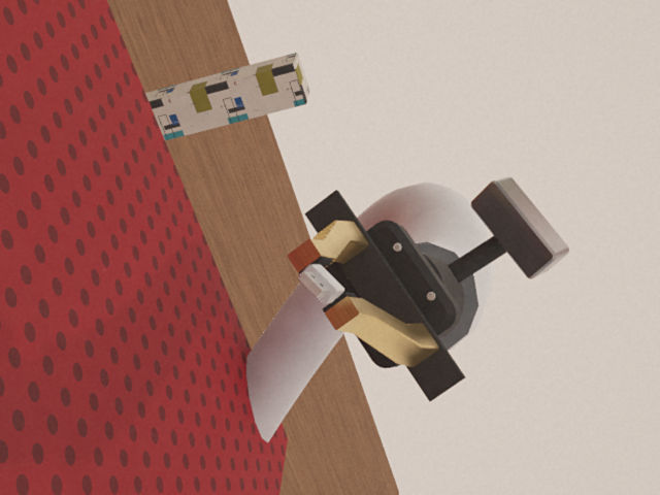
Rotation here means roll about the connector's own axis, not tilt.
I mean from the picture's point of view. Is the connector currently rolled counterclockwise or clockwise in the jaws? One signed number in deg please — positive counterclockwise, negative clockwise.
11.0
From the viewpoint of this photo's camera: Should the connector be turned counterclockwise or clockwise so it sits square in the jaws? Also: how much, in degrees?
11.0° clockwise
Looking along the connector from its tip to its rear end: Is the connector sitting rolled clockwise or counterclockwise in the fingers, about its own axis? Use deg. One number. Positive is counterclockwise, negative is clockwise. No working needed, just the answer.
11.0
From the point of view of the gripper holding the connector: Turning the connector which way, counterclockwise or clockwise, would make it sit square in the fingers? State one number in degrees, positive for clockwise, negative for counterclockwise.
-11.0
